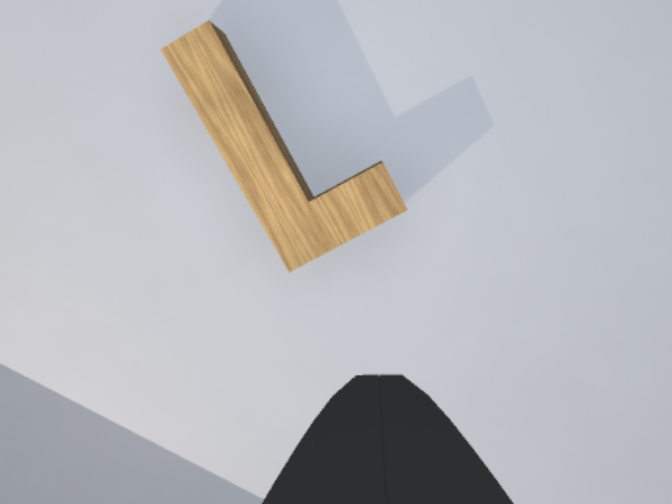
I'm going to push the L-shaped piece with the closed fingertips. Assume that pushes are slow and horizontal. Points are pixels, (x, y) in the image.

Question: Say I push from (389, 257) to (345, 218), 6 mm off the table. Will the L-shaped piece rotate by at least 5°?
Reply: No
